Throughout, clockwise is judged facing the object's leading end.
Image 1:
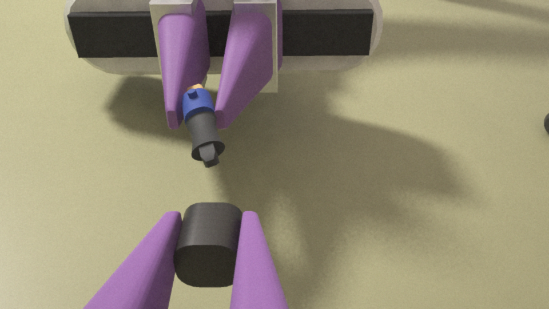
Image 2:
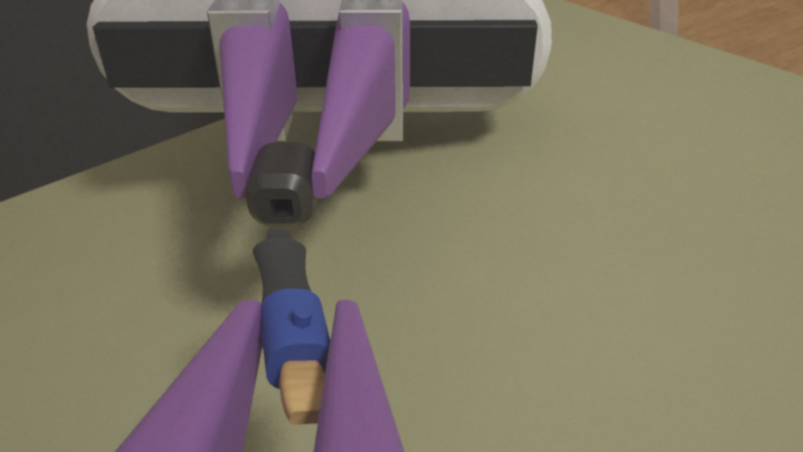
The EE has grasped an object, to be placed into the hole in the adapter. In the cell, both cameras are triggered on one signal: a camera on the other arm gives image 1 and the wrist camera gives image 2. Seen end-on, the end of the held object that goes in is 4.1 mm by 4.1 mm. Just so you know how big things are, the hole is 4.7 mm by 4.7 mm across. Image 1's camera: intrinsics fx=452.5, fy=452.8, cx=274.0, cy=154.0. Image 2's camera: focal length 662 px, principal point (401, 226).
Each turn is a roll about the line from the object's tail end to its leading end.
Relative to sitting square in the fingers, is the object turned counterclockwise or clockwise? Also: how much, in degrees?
13 degrees counterclockwise
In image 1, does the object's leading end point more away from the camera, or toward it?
Toward
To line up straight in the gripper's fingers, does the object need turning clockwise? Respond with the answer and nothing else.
Yes
